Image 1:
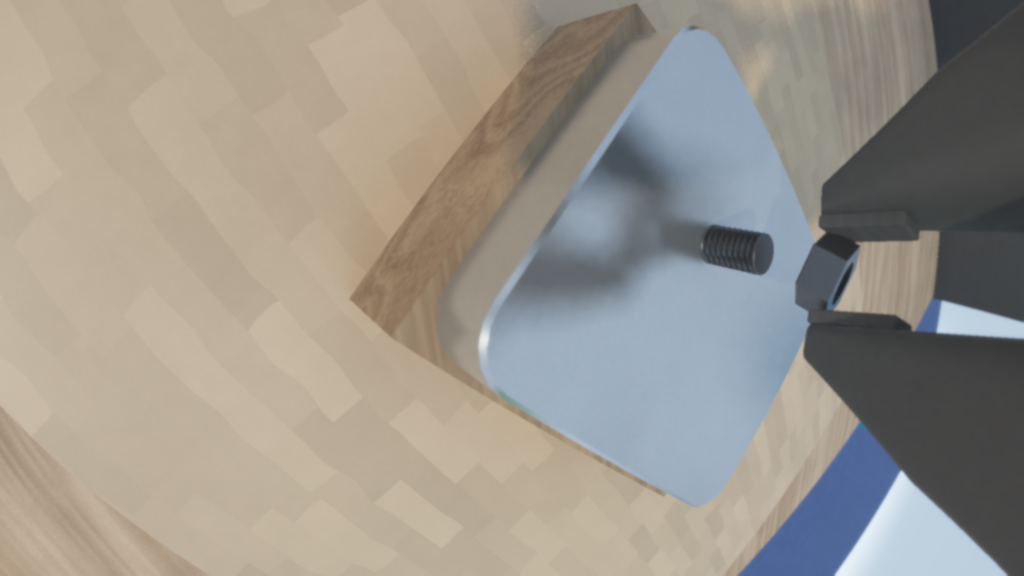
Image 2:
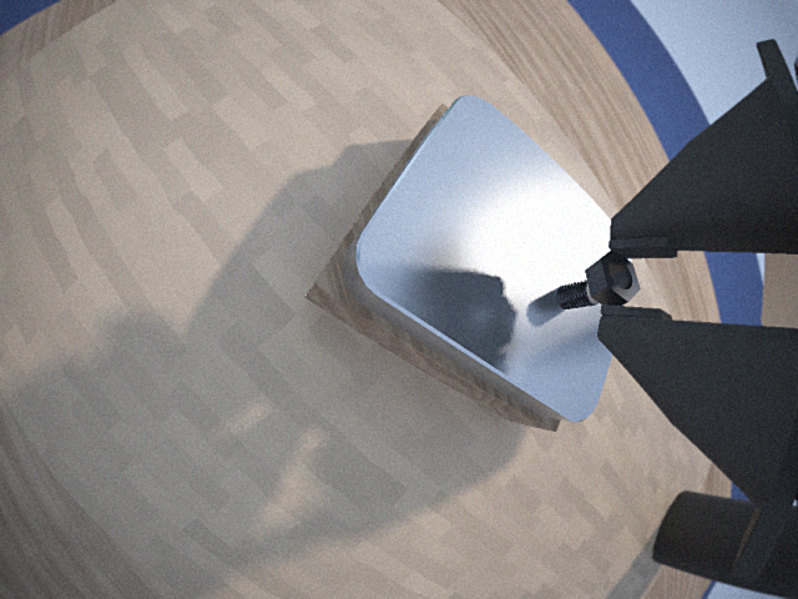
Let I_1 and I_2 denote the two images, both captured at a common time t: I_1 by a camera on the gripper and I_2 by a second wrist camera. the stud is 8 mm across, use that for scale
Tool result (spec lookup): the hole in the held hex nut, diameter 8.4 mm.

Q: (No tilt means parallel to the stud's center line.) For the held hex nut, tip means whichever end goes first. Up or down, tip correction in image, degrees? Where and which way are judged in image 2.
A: Up 16.2°
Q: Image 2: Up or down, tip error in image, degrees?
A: Down 16.2°
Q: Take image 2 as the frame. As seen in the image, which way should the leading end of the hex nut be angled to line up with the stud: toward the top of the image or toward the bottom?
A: top
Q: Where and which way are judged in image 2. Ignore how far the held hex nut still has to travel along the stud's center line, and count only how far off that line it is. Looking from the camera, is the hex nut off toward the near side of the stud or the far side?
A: Near side
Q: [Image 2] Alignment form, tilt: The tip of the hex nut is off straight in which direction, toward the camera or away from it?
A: The tip is off straight by 7.2° away from the camera.
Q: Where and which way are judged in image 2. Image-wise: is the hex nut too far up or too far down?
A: Too far up
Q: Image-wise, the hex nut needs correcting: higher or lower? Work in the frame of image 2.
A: Lower
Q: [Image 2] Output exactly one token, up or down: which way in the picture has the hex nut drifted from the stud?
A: up
